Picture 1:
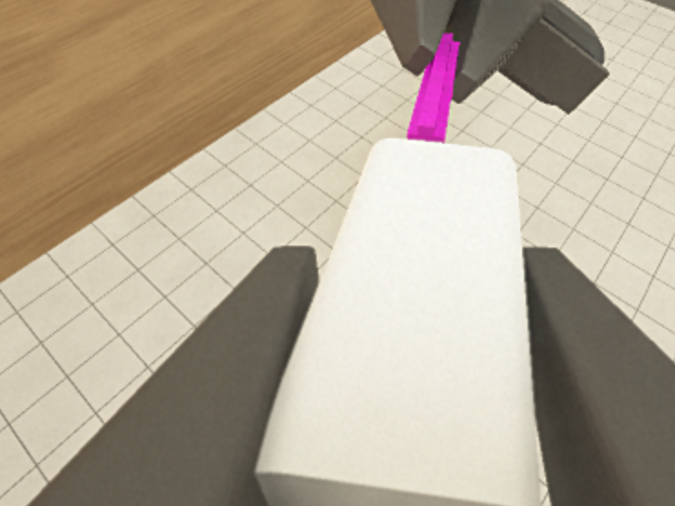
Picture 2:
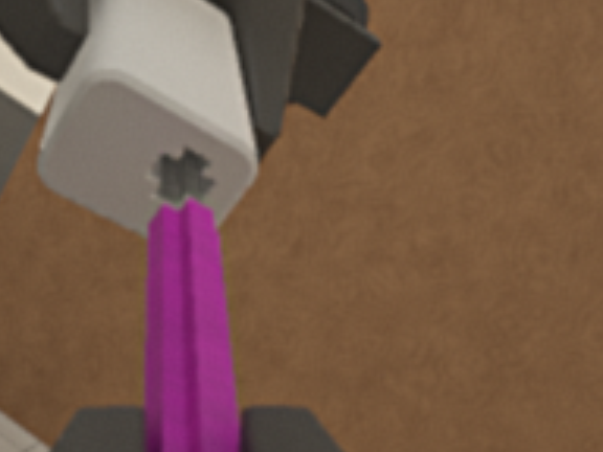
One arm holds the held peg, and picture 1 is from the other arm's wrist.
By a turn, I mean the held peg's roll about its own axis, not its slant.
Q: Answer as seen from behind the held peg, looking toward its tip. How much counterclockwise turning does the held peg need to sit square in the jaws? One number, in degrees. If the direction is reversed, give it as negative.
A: +31
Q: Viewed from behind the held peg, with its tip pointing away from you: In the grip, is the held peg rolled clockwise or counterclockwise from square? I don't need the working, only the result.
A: clockwise
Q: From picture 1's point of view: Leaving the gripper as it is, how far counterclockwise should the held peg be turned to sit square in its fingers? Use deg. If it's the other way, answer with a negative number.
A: -31
